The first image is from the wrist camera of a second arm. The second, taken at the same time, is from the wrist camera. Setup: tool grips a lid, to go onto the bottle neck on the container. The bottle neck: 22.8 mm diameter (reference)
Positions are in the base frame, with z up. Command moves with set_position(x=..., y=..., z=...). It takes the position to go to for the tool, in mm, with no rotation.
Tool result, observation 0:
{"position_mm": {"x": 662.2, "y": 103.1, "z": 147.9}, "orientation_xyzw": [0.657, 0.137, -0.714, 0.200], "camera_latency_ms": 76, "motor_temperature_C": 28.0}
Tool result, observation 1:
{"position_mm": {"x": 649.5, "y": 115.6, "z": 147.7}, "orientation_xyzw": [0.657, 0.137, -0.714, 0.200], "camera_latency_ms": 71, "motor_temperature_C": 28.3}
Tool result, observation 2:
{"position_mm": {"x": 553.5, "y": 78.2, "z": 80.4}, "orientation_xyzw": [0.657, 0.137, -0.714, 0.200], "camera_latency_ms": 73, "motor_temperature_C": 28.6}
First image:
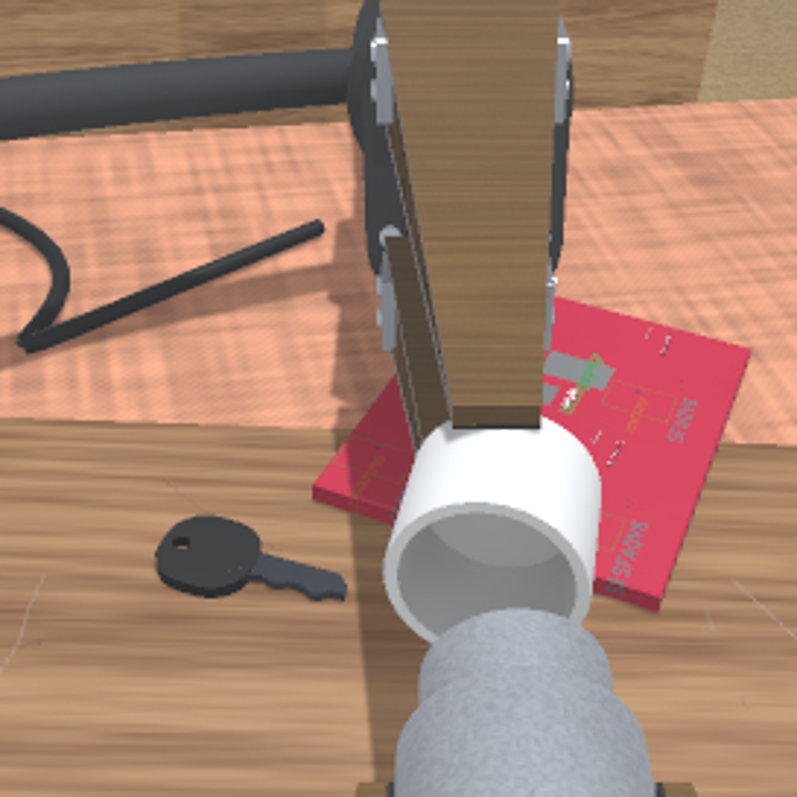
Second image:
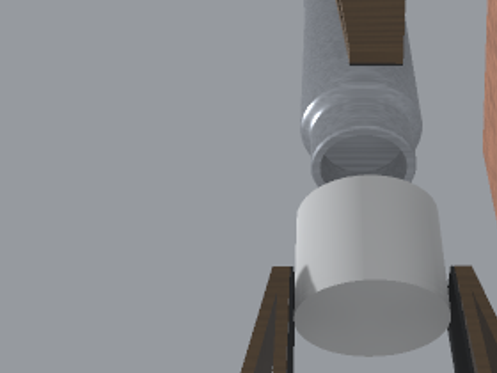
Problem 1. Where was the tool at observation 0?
{"x": 662.2, "y": 103.1, "z": 147.9}

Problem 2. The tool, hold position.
set_position(x=553.5, y=78.2, z=80.4)
